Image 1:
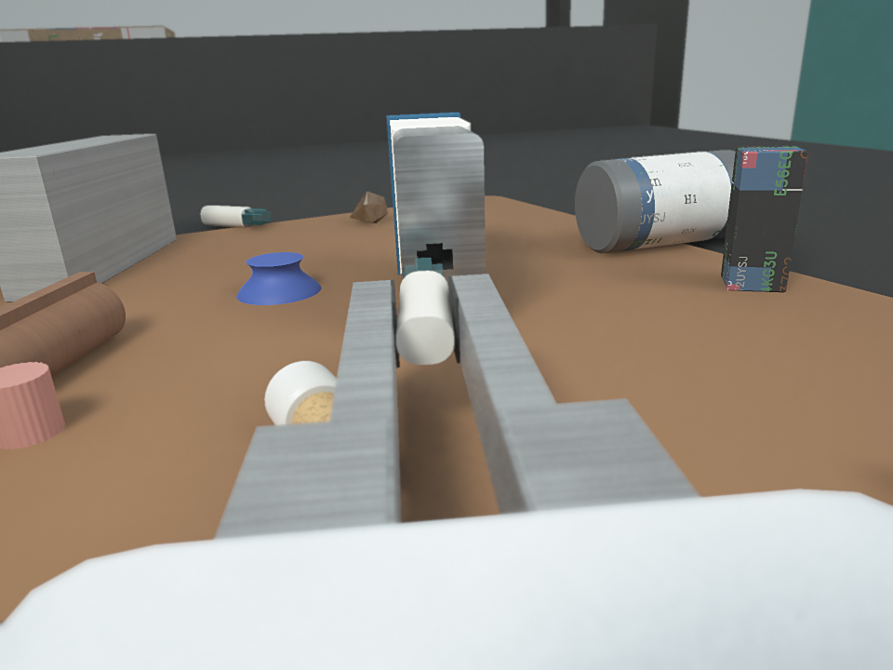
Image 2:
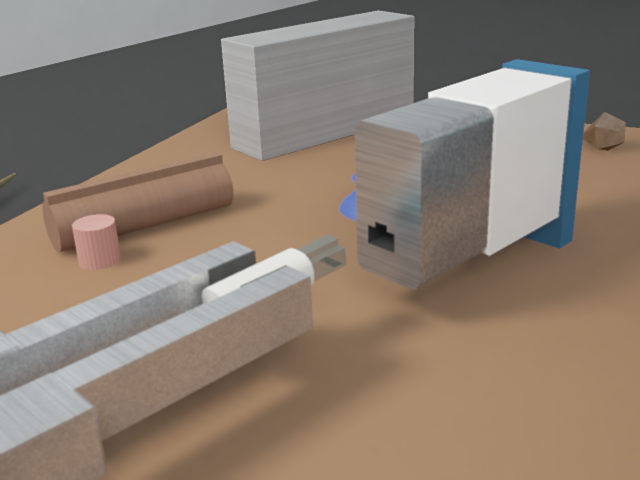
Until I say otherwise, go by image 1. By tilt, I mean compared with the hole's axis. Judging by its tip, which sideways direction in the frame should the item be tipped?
Left
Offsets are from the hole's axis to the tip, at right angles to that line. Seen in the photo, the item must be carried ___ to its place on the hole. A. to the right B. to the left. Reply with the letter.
A
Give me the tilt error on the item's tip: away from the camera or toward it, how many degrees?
Toward the camera, 3°
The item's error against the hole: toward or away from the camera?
Toward
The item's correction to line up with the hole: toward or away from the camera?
Away
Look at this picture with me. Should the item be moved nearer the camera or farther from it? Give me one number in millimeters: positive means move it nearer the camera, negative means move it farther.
-1.2 mm
